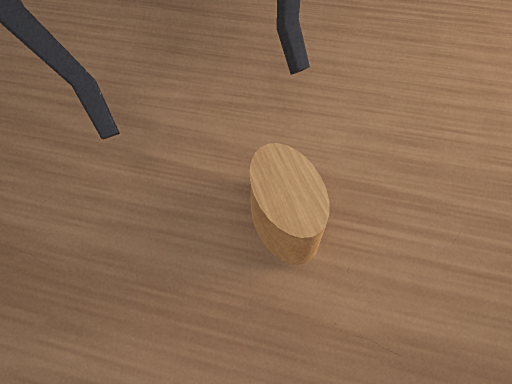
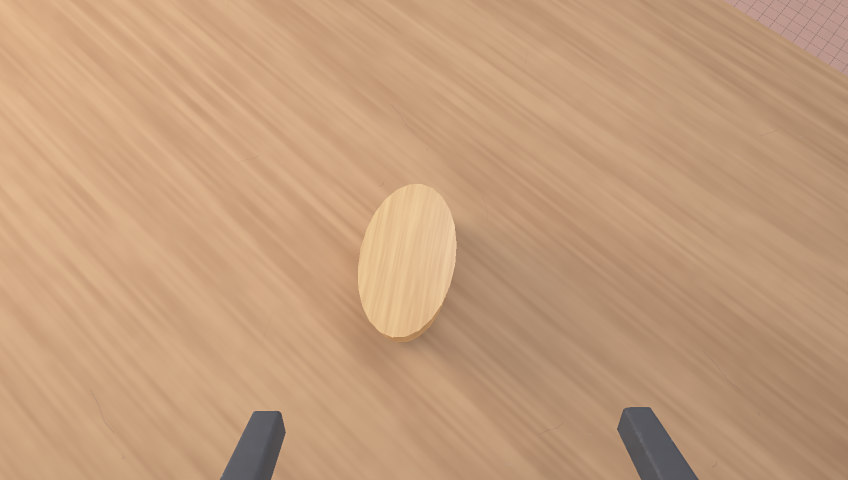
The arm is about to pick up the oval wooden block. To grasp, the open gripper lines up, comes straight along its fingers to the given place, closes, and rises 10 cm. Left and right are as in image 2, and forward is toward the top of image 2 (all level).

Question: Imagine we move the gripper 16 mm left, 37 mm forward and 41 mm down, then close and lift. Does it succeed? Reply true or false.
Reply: true

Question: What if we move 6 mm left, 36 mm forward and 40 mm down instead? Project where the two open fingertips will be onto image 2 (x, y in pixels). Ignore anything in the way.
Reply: [306, 316] and [551, 315]

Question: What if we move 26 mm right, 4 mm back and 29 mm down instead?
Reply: [377, 423] and [655, 420]

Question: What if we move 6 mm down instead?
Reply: [289, 420] and [612, 417]

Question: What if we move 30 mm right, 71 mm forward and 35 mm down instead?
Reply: [394, 233] and [631, 232]
